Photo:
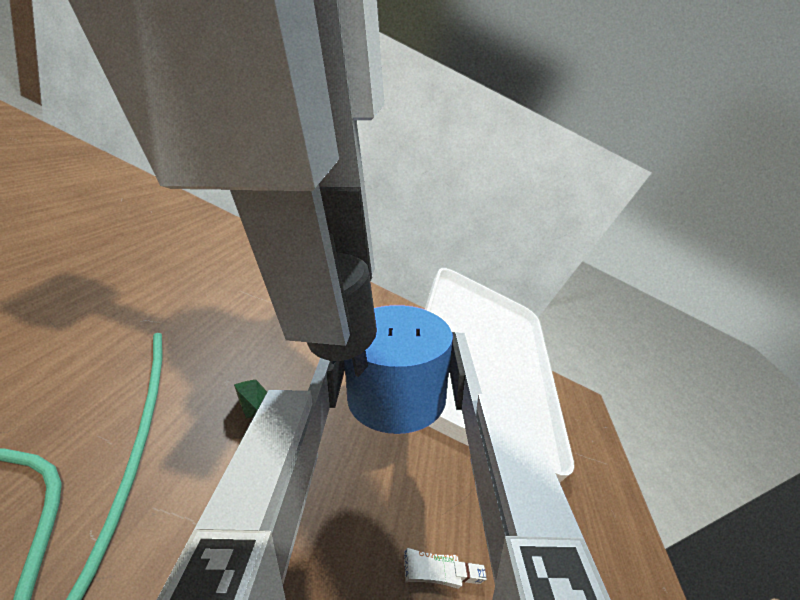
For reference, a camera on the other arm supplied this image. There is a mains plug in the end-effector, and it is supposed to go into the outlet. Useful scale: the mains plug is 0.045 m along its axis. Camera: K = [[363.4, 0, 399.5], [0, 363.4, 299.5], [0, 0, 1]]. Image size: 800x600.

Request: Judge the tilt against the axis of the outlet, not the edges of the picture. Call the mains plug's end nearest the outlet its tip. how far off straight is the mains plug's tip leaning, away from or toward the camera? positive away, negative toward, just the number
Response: +12°
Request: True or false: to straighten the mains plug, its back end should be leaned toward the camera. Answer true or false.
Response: false
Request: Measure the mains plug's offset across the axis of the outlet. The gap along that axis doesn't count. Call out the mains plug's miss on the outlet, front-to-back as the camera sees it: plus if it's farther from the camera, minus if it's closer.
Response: -24.7 mm
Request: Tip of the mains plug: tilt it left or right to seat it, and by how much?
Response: Left by 5°
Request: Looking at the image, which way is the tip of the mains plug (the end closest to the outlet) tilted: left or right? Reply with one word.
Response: right
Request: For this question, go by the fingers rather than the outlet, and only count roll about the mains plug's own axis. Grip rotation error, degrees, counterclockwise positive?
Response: -23°
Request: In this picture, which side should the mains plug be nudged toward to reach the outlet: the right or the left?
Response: It should be nudged toward the right.
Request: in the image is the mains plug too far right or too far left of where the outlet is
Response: too far left
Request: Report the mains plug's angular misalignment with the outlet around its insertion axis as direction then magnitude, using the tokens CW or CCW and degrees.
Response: CW 32
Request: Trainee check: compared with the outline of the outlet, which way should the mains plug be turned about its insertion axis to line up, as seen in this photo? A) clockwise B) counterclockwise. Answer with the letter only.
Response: B
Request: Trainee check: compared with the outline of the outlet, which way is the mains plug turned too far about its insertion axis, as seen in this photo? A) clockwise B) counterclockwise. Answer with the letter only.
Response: A
